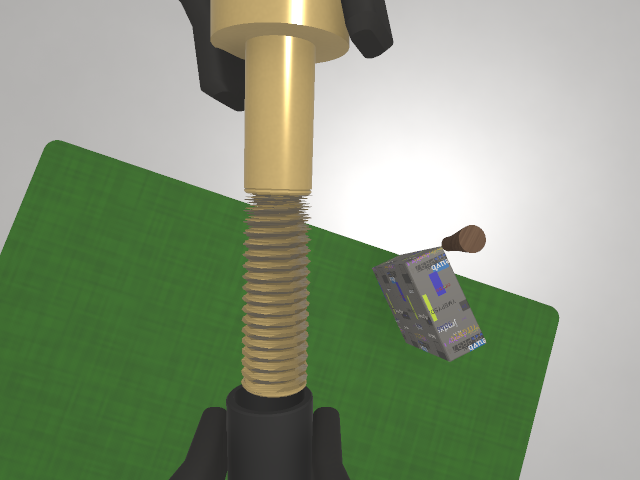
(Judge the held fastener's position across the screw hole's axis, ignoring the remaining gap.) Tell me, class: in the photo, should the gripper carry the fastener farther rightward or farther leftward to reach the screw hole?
It should carry it farther leftward.
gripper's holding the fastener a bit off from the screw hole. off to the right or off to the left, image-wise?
to the right
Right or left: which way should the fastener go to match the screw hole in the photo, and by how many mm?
Left, 1.1 mm
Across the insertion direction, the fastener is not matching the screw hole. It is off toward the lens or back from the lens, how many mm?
Back from the lens, 2.2 mm.
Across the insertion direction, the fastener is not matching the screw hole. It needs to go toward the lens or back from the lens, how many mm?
Toward the lens, 2.2 mm.
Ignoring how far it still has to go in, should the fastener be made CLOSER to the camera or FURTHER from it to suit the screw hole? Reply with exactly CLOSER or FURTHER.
CLOSER
